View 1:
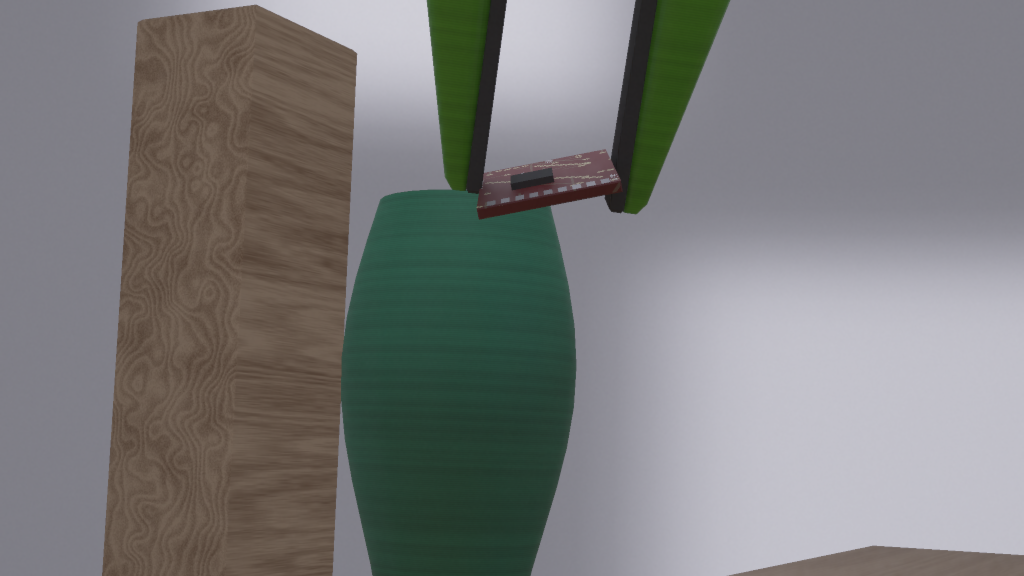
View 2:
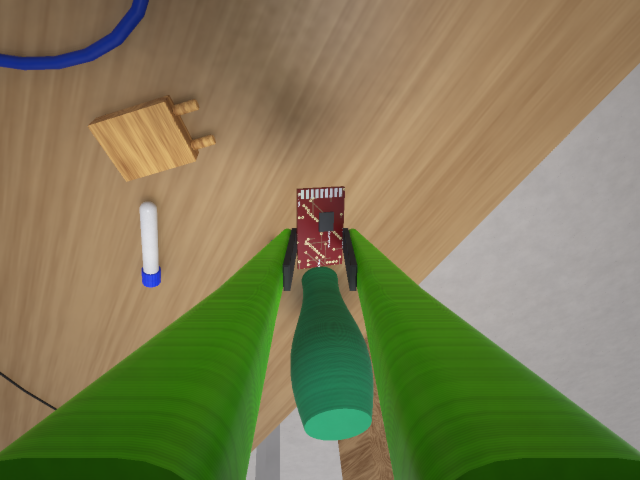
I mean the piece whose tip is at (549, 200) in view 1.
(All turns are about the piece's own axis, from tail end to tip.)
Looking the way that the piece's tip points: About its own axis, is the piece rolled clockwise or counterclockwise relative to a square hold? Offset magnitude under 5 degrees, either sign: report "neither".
clockwise
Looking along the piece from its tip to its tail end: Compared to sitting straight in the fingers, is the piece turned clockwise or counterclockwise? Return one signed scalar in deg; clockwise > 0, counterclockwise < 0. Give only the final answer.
-19
